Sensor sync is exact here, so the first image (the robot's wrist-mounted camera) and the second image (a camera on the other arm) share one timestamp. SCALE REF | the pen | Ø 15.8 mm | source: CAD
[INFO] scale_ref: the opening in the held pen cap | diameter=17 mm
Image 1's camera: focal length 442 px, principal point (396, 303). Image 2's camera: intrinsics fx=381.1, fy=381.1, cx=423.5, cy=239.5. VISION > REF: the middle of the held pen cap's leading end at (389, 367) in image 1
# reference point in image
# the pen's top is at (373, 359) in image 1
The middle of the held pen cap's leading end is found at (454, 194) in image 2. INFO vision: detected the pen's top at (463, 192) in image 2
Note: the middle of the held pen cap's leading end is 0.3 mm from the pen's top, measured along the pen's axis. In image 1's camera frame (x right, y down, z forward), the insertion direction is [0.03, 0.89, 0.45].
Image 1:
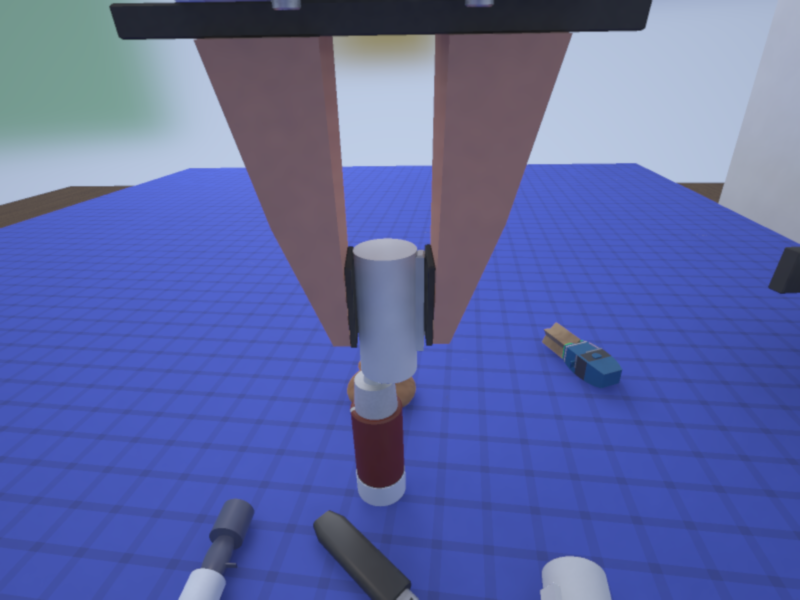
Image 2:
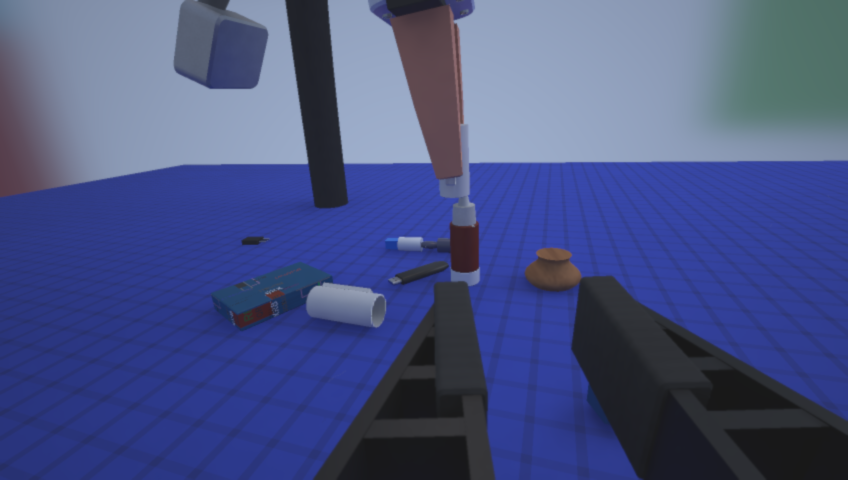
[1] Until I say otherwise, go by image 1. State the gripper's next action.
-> Move the held pen cap 5.3 mm left and 5.5 mm away from the camera. Then push it straight on.
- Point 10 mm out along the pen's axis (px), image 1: (371, 335)
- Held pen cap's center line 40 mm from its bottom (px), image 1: (385, 256)
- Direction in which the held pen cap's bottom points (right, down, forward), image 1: [0.02, 0.89, 0.45]
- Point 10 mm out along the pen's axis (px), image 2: (463, 177)
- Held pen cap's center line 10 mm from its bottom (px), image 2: (454, 178)
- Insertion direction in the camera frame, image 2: [0.05, 0.94, 0.33]
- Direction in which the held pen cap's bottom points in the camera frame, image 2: [0.06, 0.94, 0.34]
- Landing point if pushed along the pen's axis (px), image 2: (454, 195)
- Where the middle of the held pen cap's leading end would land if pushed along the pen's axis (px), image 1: (389, 367)
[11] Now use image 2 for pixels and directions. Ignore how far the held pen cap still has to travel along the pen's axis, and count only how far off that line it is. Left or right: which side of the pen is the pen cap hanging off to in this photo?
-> left
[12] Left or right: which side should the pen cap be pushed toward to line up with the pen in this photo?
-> right
